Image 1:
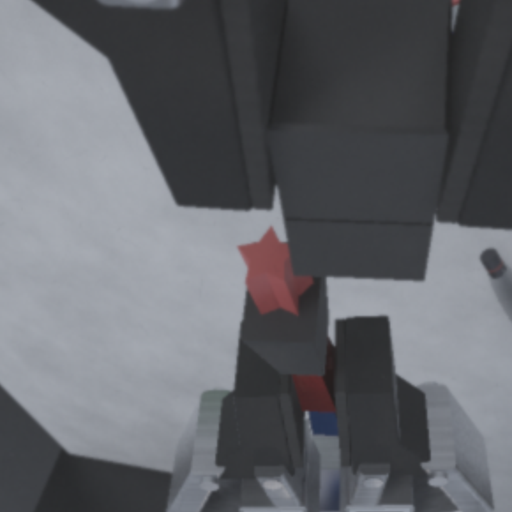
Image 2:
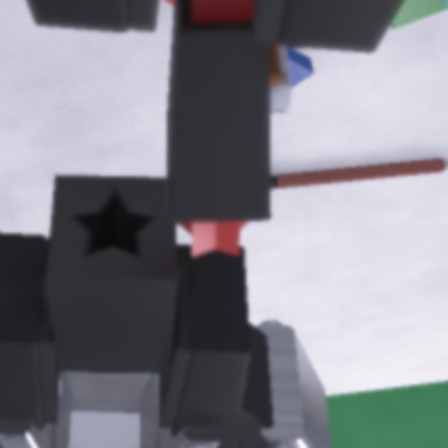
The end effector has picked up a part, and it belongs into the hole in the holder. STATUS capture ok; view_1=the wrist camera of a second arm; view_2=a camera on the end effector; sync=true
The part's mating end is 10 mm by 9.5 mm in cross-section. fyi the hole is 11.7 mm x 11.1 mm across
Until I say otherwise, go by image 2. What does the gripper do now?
Swing the part's back end 4° to the right and 5° nearer to the camera, pivoting on its tip. Move the part 1.40 cm to the left and 0.31 cm further from the camera. Then push it straight in.
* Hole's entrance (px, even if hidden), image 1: (363,222)
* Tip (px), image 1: (267,255)
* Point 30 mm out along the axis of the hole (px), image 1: (363,322)
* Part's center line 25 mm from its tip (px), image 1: (295,322)
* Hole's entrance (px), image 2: (113,224)
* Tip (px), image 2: (214,232)
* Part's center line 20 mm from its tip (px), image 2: (217,117)
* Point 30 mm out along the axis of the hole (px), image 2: (109,59)
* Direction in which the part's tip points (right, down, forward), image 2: [0.04, 0.59, 0.81]
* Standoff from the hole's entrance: 0.36 cm
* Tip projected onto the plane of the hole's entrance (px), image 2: (211,248)
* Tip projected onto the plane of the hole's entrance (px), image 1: (264,241)
